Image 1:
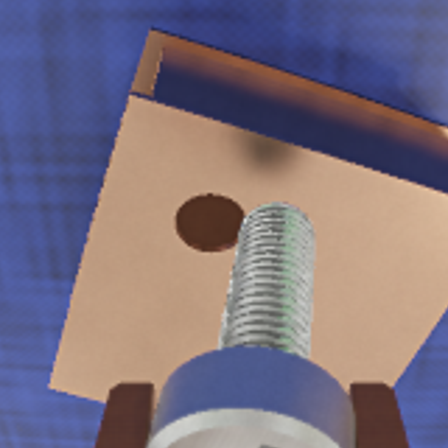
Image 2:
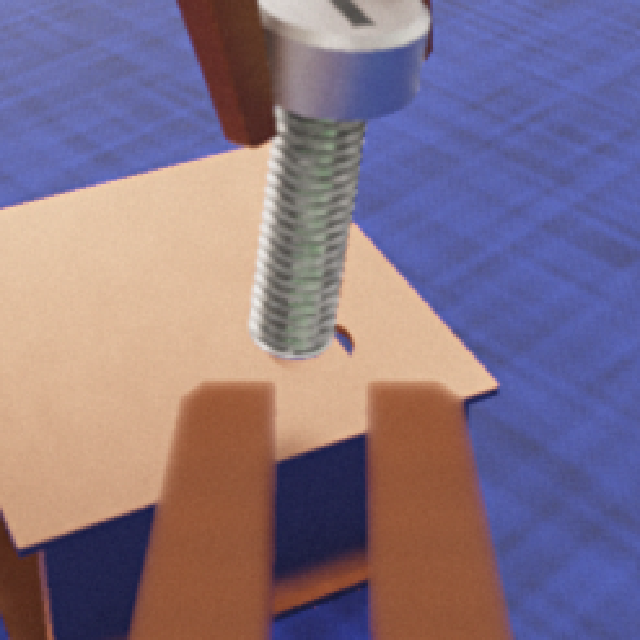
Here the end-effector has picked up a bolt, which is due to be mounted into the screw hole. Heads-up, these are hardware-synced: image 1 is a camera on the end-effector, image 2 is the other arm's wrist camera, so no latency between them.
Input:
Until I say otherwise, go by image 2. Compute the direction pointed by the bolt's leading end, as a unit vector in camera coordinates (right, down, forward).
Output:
[-0.12, 0.89, 0.45]
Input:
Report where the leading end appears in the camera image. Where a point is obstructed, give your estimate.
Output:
(290, 334)
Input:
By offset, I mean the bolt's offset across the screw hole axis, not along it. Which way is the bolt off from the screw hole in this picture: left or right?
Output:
left
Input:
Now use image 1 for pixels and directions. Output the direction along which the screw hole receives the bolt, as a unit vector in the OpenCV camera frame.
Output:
[-0.01, -0.59, 0.81]
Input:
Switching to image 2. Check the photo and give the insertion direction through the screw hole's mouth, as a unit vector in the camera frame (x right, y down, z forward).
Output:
[0.00, 0.88, 0.47]
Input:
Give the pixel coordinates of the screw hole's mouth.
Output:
(310, 344)
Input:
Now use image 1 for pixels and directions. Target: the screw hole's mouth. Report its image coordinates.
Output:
(210, 224)
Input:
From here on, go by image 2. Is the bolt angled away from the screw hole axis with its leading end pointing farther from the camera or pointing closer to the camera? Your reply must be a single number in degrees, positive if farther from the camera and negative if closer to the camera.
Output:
-1
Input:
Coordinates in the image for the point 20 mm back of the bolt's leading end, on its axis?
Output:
(308, 210)
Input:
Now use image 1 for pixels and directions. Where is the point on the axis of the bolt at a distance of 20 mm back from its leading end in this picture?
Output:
(268, 312)
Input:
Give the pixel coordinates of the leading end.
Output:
(277, 232)
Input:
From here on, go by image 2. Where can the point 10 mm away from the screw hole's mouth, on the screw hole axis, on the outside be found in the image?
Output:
(310, 289)
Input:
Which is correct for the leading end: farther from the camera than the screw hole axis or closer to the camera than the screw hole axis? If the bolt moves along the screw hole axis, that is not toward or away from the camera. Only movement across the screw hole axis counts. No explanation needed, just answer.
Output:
closer
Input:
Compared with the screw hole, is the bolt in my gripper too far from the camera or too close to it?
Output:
It's too close to the camera.
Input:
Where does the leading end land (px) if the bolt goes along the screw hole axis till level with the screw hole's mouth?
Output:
(291, 404)
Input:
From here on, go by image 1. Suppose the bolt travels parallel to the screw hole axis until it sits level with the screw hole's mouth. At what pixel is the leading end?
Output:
(275, 189)
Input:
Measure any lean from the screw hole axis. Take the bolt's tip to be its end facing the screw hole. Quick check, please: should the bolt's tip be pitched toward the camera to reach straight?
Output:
Yes
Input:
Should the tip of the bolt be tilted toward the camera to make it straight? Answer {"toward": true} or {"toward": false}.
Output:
{"toward": true}
